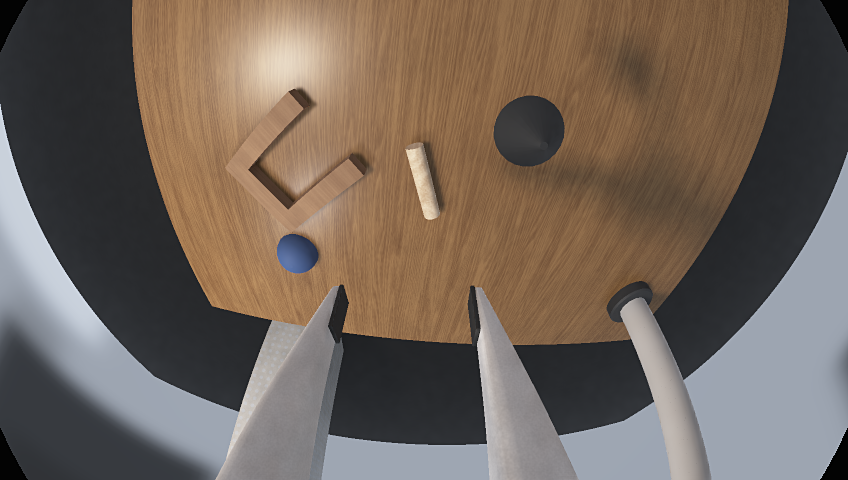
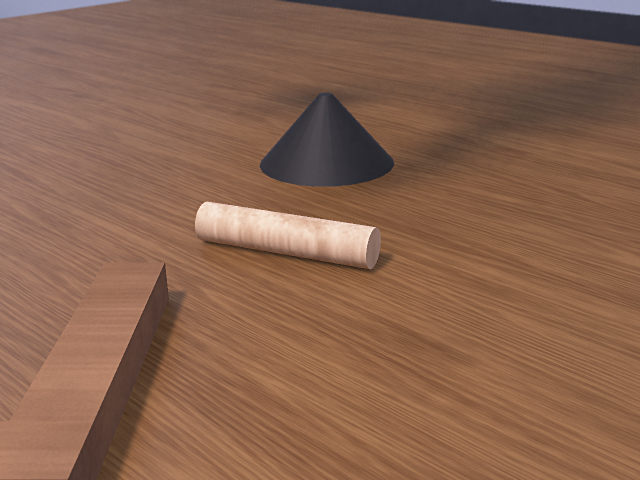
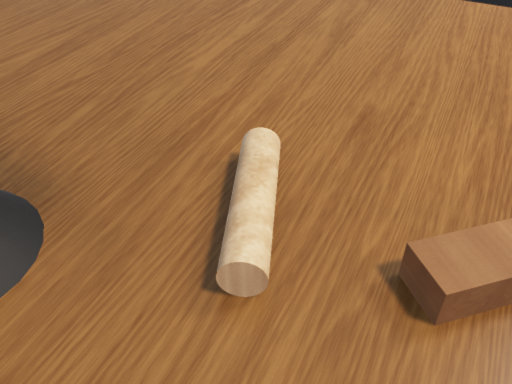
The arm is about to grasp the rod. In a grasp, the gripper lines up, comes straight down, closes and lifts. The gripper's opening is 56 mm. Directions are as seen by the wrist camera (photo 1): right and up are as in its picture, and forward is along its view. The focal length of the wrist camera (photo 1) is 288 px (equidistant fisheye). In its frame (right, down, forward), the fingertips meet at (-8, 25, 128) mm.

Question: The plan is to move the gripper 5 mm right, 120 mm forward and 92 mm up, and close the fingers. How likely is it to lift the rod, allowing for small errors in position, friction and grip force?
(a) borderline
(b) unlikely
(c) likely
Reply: b

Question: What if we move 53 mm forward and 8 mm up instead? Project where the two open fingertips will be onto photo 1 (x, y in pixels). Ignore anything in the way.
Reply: (368, 266) and (456, 266)

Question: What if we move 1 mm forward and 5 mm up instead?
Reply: (346, 283) and (468, 284)

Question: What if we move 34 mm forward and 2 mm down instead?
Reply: (362, 286) and (459, 287)

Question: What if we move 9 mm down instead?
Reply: (347, 313) and (468, 314)
